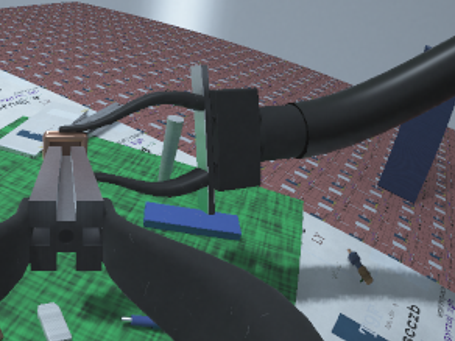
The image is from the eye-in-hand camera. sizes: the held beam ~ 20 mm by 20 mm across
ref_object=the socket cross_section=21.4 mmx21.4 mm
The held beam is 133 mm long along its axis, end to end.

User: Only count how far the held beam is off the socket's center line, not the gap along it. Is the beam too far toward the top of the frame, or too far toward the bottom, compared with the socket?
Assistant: Too far toward the top
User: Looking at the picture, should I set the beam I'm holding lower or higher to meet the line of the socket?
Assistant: lower
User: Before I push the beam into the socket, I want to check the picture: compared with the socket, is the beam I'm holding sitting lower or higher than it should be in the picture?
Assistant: higher
